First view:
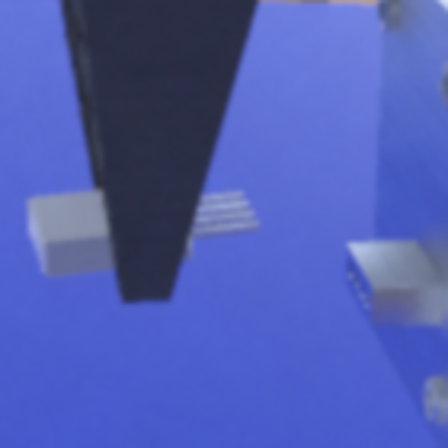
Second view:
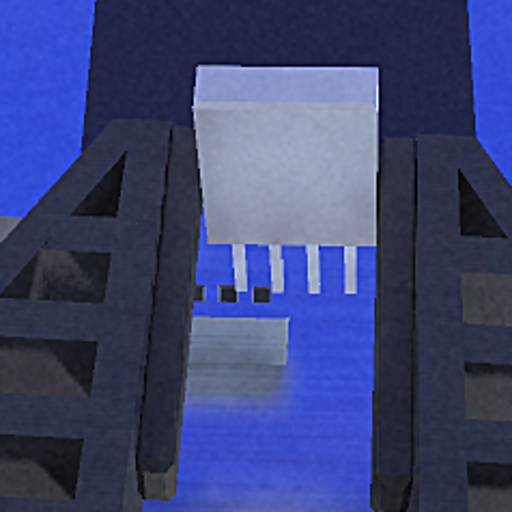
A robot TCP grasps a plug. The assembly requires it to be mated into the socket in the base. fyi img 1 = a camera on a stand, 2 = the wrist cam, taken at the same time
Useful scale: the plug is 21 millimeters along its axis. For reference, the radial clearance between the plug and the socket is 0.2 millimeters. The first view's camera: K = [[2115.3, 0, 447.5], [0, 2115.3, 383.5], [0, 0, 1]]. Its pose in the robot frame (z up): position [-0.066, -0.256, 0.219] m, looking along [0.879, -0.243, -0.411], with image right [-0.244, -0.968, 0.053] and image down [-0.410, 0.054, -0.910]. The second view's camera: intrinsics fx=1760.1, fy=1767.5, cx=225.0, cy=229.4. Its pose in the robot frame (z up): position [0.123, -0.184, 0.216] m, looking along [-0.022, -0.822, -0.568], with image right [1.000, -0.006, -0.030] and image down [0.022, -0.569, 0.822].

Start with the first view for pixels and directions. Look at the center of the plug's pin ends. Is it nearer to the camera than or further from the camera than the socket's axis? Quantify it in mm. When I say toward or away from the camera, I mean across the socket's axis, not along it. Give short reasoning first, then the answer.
The first view: tip at (251, 211), socket at (358, 284)
The second view: tip at (296, 288), socket at (211, 293)
Let g be the gap along the axis, d the offset away from the first view's camera, and s the offset downward in the first view
s ≈ -7.4 mm
In the first view it looks 10.0 mm out along the axis: 0.98 g + 0.2 d = 10.0
In the second view it looks 5.9 mm across the axis (right is positive): 0.95 d - 0.31 s = 5.9
Solving: g = 9.4 mm, d = 3.8 mm
Answer: 3.8 mm further

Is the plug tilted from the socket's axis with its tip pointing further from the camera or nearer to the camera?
Further

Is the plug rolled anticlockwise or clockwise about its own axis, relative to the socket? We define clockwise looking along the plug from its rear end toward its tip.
Clockwise

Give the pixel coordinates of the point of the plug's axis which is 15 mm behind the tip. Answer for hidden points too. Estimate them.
(95, 230)

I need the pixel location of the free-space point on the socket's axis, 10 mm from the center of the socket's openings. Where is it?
(255, 288)

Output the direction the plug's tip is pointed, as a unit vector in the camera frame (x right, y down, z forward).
[0.95, -0.14, 0.27]

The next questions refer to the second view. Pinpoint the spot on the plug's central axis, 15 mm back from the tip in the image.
(289, 146)

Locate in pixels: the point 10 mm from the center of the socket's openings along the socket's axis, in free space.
(210, 217)

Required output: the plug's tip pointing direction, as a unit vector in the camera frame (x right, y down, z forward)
[0.06, 0.62, 0.78]

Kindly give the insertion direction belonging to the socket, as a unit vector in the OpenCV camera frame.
[0.01, 0.57, 0.82]

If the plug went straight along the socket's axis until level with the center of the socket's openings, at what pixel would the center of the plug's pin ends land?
(292, 357)

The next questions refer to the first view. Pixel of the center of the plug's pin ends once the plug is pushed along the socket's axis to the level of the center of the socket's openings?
(347, 208)

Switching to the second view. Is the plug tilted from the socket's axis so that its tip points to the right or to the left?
Right

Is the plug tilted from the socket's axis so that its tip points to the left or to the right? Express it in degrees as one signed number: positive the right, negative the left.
3
